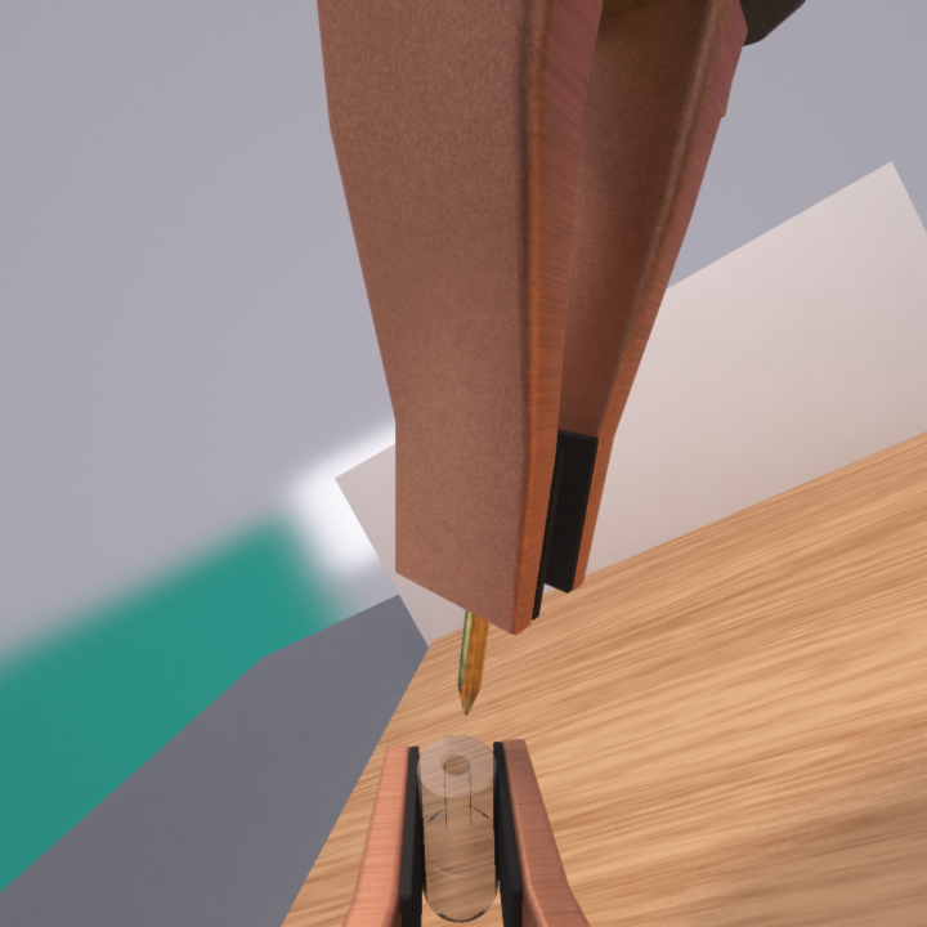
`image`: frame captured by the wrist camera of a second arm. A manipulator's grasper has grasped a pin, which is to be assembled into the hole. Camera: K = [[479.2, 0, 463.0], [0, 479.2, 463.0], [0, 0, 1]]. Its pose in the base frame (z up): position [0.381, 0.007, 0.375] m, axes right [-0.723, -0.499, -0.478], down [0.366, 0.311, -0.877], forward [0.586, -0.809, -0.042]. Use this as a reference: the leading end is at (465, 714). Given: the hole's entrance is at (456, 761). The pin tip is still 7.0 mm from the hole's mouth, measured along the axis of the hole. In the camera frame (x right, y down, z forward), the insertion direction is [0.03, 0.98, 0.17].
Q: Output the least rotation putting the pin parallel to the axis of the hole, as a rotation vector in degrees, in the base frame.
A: [0, 9, 2]
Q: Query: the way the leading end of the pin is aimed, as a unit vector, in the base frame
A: [0.57, 0.14, -0.81]
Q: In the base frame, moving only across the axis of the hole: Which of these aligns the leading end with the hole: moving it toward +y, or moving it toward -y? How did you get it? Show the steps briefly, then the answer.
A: Move to the right ≈ -1.7 mm, along [-0.72, -0.53, -0.45]
Move further from the camera ≈ -1.6 mm, along [0.54, -0.84, 0.12]
y: -1.7 × -0.53 + -1.6 × -0.84 = 2.2 mm
=> +y
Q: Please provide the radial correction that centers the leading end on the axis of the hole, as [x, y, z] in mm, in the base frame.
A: [0.4, 2.2, 0.6]
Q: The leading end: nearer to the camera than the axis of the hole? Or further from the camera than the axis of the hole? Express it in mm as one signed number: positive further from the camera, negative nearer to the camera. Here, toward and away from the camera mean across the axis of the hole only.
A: +1.6
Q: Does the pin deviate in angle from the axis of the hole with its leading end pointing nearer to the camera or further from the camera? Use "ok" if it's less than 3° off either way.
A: further
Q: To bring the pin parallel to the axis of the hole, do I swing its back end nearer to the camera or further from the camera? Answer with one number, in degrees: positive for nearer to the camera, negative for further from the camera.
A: -6
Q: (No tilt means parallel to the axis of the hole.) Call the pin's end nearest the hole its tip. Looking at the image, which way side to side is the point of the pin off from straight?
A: Left
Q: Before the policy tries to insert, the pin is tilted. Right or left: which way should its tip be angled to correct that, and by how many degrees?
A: Right, 7 degrees
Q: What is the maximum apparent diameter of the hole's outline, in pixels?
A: 26 px
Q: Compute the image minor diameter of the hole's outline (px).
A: 20 px
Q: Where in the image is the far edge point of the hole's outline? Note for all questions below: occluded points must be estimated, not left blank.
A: (456, 751)
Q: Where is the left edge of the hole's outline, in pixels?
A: (443, 762)
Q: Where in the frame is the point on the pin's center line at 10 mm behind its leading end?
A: (472, 661)
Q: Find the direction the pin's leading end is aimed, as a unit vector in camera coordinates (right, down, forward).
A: [-0.10, 0.96, 0.26]
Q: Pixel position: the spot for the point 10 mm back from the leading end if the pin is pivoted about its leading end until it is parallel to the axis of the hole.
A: (464, 657)
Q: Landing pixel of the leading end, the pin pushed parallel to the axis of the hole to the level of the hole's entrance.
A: (467, 753)
